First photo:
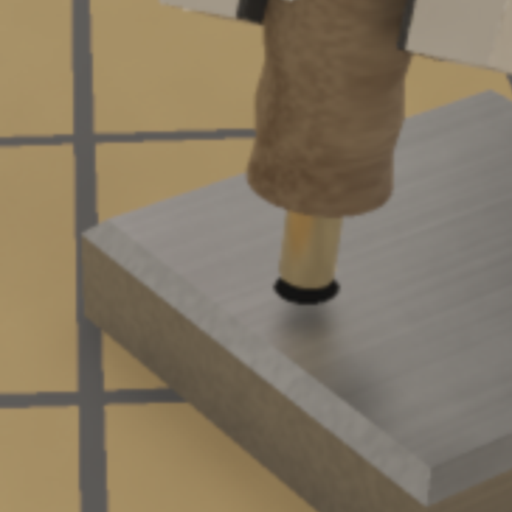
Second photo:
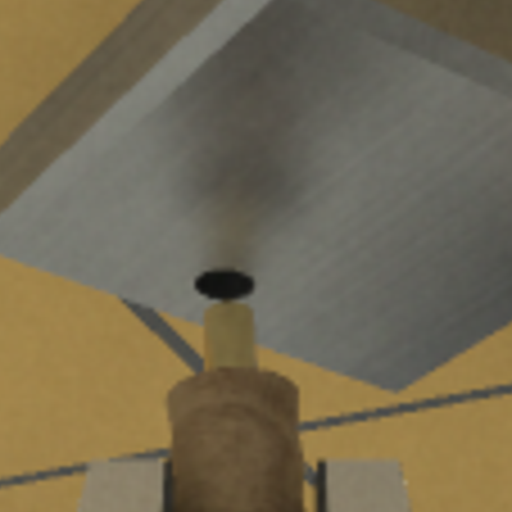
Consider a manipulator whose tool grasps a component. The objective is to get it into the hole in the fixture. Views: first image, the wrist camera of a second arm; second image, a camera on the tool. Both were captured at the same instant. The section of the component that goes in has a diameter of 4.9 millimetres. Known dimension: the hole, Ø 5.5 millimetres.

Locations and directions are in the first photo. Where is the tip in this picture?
(306, 273)
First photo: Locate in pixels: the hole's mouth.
(306, 287)
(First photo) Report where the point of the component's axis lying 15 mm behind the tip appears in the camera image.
(328, 117)
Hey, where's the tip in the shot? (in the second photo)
(228, 314)
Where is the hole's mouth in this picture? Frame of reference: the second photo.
(224, 285)
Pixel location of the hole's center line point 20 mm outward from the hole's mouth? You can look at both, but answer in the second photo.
(216, 481)
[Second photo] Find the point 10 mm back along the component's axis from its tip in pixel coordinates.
(233, 408)
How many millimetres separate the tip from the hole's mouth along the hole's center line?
2.3 mm
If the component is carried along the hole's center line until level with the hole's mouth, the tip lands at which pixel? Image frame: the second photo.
(229, 293)
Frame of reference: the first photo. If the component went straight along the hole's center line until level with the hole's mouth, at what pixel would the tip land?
(305, 296)
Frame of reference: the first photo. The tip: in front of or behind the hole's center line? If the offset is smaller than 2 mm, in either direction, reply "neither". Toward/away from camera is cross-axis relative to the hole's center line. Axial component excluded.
neither
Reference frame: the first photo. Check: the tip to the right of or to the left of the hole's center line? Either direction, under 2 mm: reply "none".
none
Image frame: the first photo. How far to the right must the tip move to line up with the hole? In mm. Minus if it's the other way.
0.1
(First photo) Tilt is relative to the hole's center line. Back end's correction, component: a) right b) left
b
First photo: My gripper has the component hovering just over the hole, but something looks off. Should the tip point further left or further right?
Further right.
